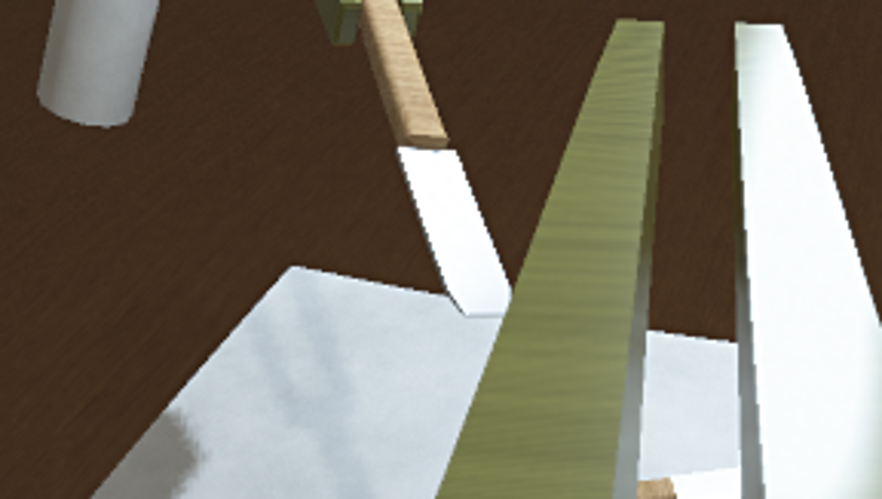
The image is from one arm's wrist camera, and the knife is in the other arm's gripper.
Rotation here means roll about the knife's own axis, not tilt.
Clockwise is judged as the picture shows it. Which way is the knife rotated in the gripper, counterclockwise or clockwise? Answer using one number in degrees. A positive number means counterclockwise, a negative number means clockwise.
-9

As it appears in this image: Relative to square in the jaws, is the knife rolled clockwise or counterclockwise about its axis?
clockwise

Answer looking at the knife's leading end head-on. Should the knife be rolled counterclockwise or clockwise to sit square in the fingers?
counterclockwise

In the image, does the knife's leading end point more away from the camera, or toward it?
toward
